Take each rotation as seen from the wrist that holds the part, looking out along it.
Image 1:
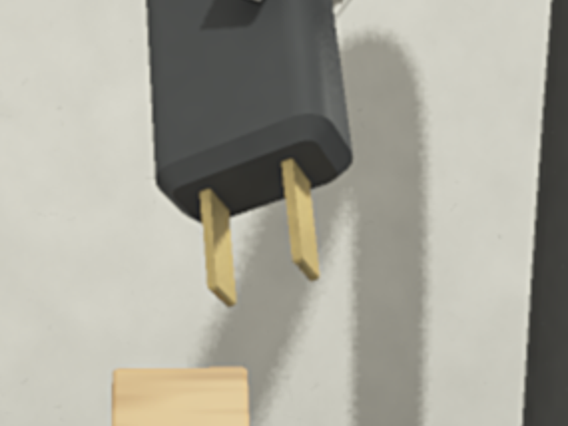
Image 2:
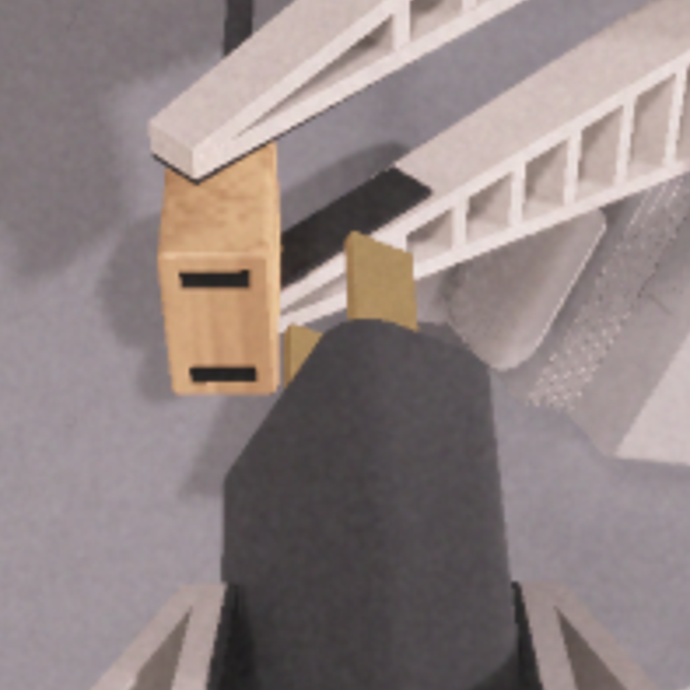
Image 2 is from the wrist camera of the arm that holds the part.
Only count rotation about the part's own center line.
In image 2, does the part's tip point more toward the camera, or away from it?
away

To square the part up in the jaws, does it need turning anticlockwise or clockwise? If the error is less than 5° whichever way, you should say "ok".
anticlockwise
